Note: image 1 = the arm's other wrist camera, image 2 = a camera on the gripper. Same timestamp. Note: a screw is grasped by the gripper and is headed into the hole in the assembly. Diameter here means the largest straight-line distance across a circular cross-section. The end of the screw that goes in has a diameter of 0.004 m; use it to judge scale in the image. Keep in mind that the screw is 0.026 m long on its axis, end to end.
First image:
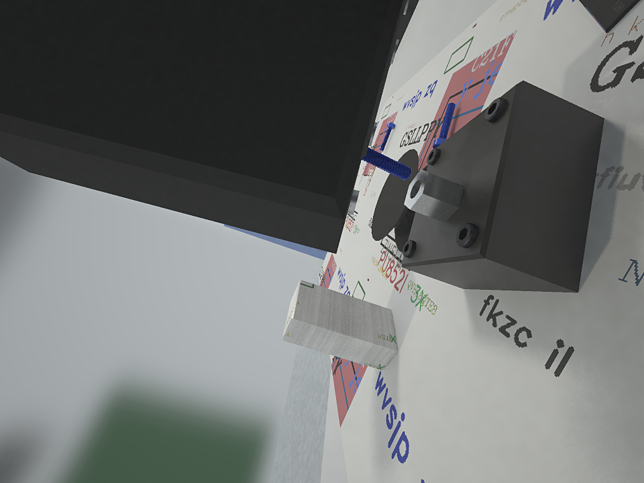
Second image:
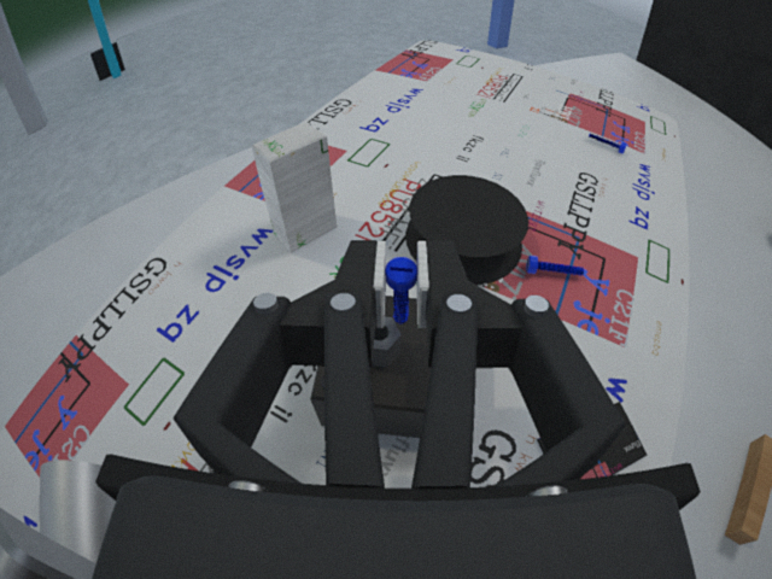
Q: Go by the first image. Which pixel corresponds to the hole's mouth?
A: (415, 189)
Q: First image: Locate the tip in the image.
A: (407, 174)
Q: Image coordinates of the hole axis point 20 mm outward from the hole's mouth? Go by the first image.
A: (348, 162)
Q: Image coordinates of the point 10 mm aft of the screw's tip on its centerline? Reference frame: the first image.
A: (378, 160)
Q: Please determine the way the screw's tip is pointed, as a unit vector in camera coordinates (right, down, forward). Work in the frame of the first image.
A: [0.90, 0.34, 0.27]
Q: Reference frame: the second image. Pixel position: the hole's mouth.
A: (379, 332)
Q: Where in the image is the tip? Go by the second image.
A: (400, 317)
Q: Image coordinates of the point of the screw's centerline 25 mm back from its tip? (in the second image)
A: (401, 271)
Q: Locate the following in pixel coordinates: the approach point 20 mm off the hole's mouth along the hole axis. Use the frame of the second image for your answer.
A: (378, 288)
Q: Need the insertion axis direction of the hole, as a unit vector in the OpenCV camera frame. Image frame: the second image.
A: [0.00, 0.60, 0.80]
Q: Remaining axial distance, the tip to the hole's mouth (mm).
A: 1.7 mm
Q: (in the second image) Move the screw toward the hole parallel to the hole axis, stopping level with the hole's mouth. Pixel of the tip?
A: (400, 321)
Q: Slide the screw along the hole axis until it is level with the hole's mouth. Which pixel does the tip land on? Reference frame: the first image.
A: (412, 176)
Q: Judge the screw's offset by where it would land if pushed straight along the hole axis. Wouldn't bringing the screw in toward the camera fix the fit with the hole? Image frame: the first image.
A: Yes
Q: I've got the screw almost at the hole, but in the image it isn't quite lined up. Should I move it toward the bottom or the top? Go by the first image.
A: bottom
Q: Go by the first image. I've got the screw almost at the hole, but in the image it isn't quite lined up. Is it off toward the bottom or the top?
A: top
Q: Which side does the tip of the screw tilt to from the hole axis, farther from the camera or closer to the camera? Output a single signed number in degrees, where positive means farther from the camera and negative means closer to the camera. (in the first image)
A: 8
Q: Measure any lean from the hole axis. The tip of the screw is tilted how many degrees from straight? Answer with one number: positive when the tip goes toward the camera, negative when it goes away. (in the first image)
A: -8°
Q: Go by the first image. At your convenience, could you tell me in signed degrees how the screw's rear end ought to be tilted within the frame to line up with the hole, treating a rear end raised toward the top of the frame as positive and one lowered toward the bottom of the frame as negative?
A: -4°
